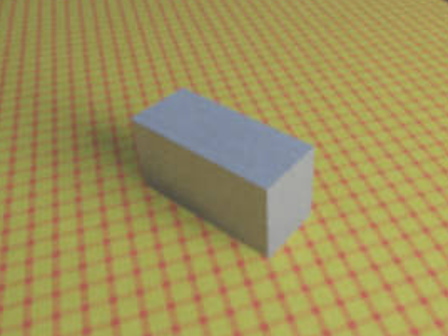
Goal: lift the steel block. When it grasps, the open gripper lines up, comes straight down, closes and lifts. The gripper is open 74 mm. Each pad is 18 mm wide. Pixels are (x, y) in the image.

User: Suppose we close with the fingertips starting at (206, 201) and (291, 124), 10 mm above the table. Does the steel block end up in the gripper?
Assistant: No
